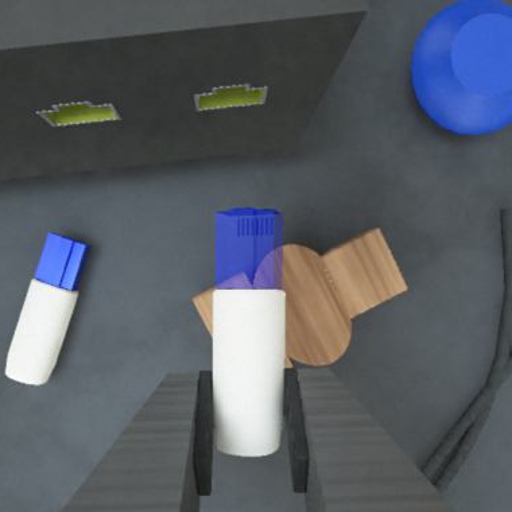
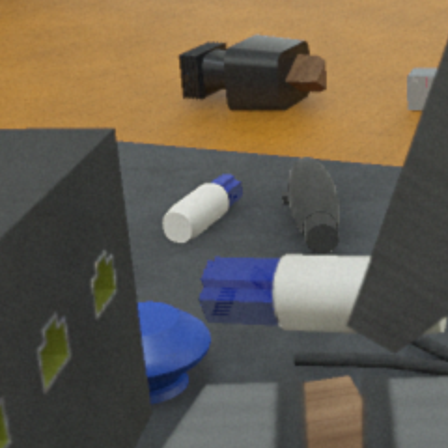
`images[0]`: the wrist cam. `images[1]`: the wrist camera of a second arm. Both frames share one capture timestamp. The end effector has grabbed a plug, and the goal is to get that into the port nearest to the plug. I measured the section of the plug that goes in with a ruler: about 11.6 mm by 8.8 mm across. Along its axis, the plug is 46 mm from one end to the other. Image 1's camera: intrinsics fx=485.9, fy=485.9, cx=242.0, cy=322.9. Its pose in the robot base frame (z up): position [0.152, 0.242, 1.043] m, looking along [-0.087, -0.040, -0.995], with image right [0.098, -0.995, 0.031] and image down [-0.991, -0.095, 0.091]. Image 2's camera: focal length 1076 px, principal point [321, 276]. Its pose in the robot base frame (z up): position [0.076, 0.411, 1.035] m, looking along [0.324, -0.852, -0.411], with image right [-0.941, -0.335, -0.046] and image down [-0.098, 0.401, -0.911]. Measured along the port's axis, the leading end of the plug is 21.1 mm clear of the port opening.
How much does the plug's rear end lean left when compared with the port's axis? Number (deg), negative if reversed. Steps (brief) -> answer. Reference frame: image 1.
Tip at [249, 212]
30 mm back along its center line: [248, 365]
If it were straight, that would be at [267, 364]
The difference has a component of 18.2 px left
At about 5.02 px/mm, that's 18.2 / 5.02 = 3.6 mm
Its rear end leans asin(3.6 / 30) = 7° that way, so its tip points right
=> 7
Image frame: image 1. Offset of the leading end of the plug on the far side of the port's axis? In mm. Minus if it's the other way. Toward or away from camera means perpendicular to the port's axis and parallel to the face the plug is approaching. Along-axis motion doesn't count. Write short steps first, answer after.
Image 1: tip at [249, 212], port at [230, 99]
Image 2: tip at [210, 289], port at [104, 285]
Let g be the gap along the axis, d the offset away from image 1's camera, and s the offset to the right in image 1
s ≈ 1.2 mm
In image 1 it looks 20.3 mm out along the axis: 0.94 g + 0.33 d = 20.3
In image 2 it looks 0.5 mm across the axis (down is positive): 0.88 d - 0.47 s = 0.5
Solving: g = 21.2 mm, d = 1.2 mm
=> 1.2
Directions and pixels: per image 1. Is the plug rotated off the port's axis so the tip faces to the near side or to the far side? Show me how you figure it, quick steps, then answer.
If it were straight, the plug would be seen about 83° from end-on
It's seen about 80° from end-on
Its rear end leans 83 - 80 = 3° to the near side, so its tip points to the far side
=> Far side
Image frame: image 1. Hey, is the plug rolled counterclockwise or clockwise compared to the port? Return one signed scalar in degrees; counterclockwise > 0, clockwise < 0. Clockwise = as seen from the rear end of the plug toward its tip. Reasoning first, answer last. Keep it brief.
Across its tip, its midline runs from [222, 214] to [278, 211]
Matched to the port, that would run from [220, 212] to [279, 213]
So it's rolled about 21° counterclockwise
=> 21
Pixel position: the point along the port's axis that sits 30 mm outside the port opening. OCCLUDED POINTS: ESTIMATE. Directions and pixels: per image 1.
[248, 259]
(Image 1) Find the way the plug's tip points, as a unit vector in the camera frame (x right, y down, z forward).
[0.01, -1.00, -0.06]
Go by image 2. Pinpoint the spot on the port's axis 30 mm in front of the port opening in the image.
[253, 287]
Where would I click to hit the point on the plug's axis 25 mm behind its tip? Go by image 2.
[333, 294]
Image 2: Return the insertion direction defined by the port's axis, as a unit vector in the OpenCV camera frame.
[-0.99, -0.01, 0.13]
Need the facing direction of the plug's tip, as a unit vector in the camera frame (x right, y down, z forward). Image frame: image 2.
[-0.97, -0.03, 0.26]
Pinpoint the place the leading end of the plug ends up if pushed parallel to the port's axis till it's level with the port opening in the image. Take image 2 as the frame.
[107, 288]
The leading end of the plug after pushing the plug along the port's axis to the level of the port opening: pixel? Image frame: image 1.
[237, 100]
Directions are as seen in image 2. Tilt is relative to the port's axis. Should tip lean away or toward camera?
toward
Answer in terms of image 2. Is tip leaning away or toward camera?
away
